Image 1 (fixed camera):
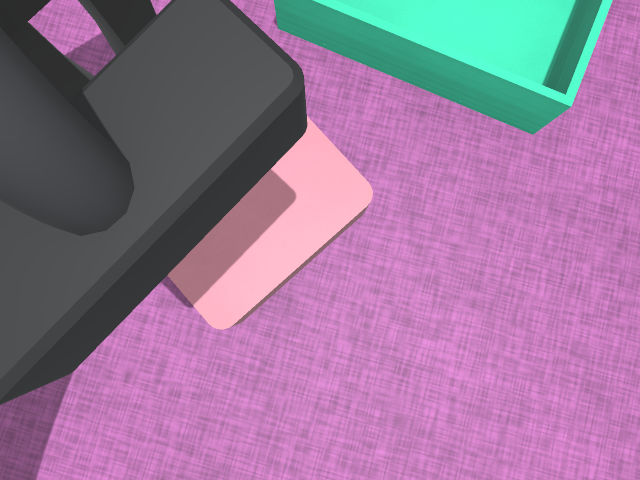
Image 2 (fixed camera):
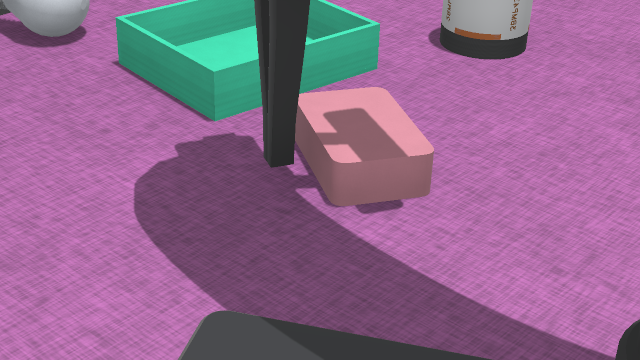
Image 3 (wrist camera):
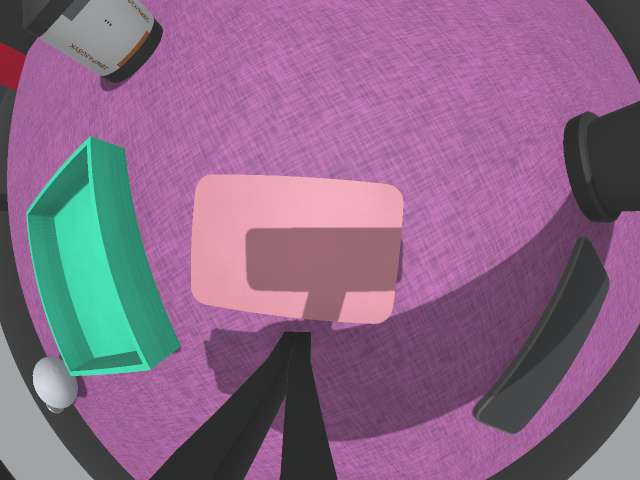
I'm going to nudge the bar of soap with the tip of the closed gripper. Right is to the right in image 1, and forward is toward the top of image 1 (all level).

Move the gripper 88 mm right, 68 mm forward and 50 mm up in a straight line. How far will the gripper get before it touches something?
All the way
